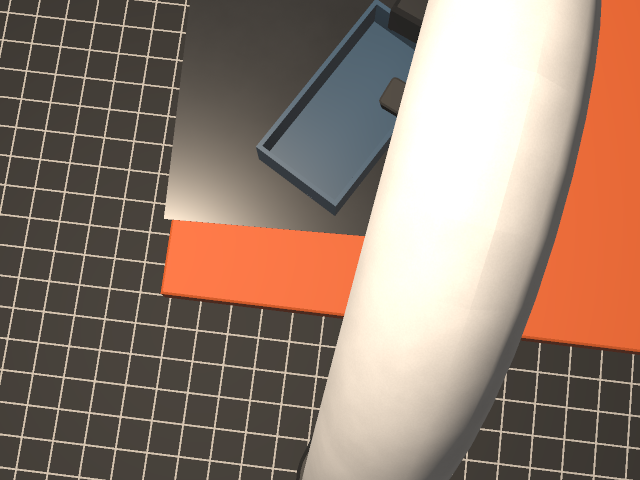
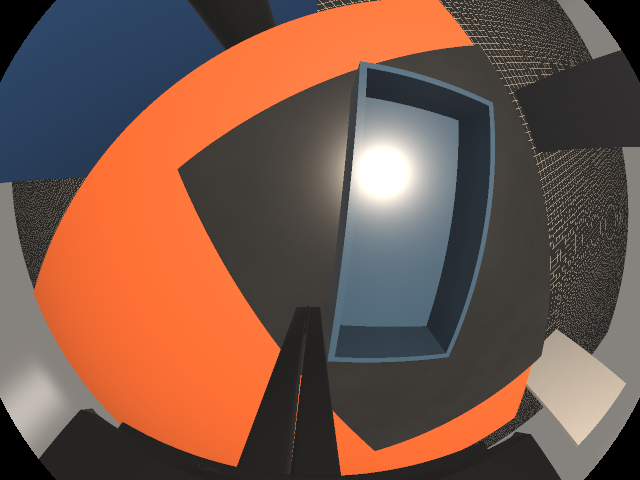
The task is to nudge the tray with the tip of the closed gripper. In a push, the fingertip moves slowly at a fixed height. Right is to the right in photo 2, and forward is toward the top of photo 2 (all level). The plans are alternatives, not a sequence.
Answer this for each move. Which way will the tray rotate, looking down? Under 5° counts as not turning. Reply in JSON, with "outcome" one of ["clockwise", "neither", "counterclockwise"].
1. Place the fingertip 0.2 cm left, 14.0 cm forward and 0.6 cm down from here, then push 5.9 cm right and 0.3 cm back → {"outcome": "clockwise"}
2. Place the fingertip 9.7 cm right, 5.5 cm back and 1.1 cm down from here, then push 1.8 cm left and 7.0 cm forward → {"outcome": "neither"}
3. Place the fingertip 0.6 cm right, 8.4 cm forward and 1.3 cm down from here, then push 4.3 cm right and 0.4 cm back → {"outcome": "clockwise"}
